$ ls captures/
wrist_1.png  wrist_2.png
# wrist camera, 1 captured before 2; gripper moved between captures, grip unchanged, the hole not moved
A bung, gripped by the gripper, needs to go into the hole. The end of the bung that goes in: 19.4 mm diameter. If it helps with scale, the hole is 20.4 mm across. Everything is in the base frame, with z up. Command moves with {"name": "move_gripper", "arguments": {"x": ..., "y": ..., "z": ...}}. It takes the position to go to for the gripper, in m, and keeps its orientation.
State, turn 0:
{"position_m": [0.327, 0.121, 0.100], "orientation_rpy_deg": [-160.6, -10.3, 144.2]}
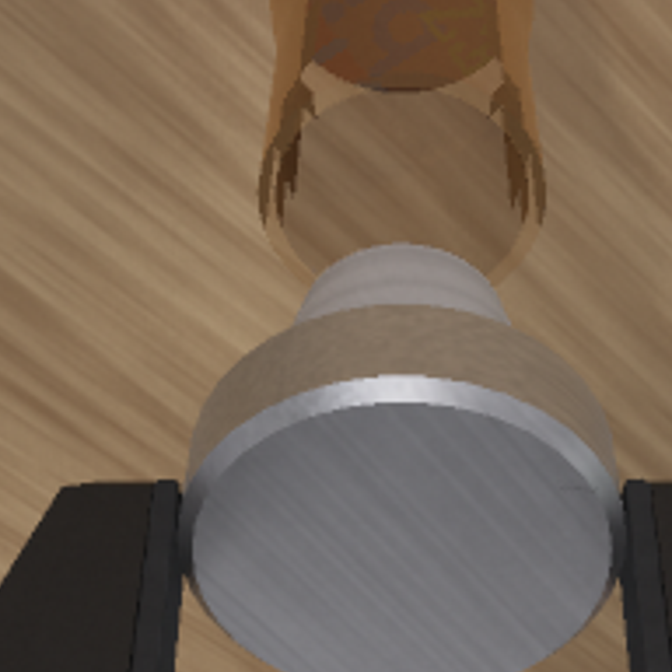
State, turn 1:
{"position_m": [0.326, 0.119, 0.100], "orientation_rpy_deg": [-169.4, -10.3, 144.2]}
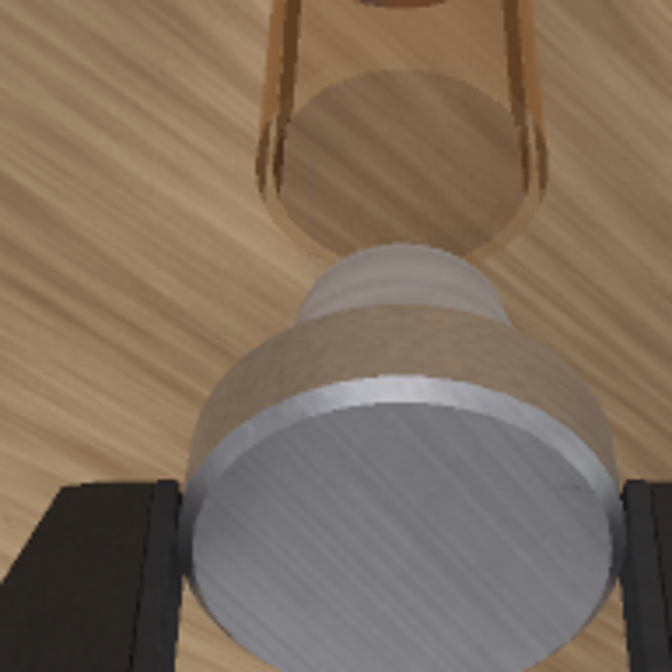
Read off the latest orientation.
[-169.4, -10.3, 144.2]
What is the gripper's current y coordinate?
0.119
